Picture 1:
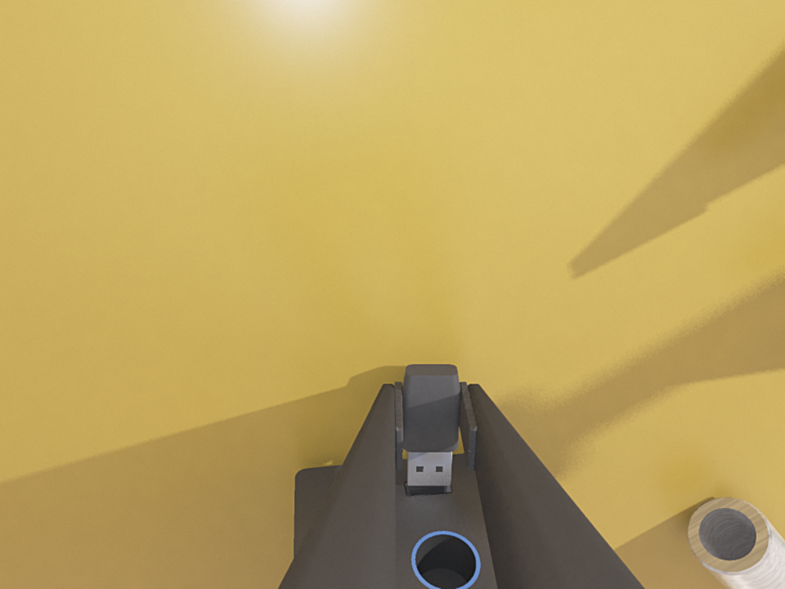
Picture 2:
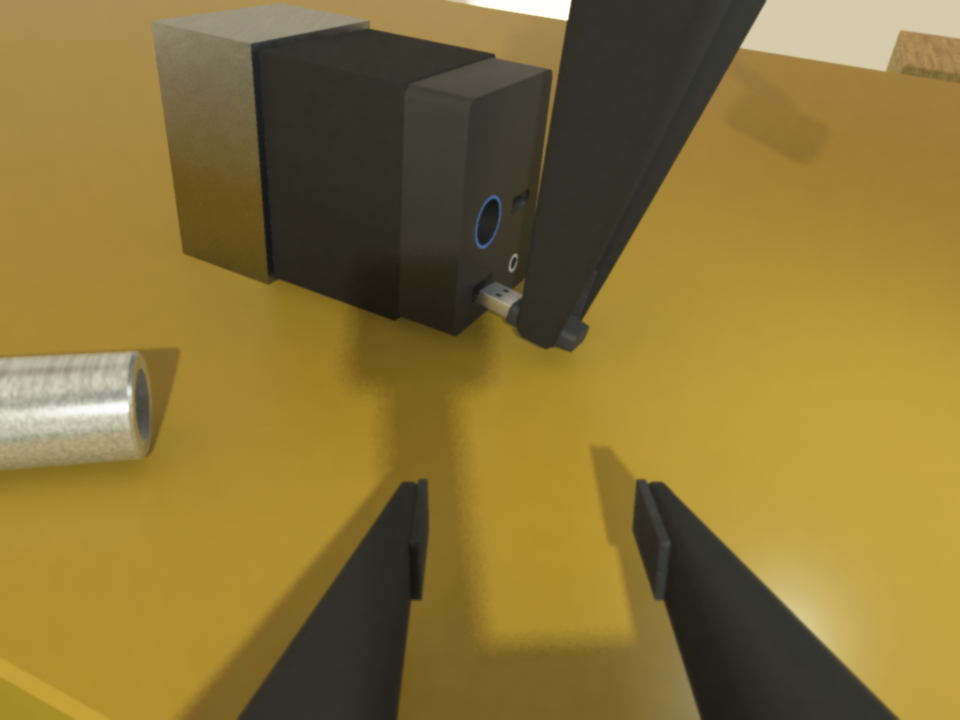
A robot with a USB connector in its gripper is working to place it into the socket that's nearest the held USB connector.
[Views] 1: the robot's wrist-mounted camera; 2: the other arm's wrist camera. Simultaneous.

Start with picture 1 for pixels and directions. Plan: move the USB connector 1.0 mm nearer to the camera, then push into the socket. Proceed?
No. Tilt the USB connector's rear end 9° nearer to the camera, pivoting on its tip. Roll it 8° anticlockwise, as seen from its rear end. Then make that move, and guide it straight in.
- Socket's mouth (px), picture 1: (428, 487)
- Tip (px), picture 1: (428, 480)
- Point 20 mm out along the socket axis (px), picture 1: (431, 433)
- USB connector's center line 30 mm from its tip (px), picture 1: (431, 387)
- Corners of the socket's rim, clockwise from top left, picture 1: (404, 482), (447, 478), (451, 491), (407, 496)
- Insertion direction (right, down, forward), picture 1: [-0.01, 0.87, 0.50]
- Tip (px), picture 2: (485, 291)
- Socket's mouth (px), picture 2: (482, 287)
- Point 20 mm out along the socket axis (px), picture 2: (537, 305)
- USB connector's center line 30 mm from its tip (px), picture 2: (566, 331)
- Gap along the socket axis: 1.4 mm
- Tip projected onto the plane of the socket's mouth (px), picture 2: (481, 290)
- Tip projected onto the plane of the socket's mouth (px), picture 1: (428, 484)

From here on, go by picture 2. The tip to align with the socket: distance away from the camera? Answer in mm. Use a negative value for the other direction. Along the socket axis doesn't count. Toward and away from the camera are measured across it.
-0.3
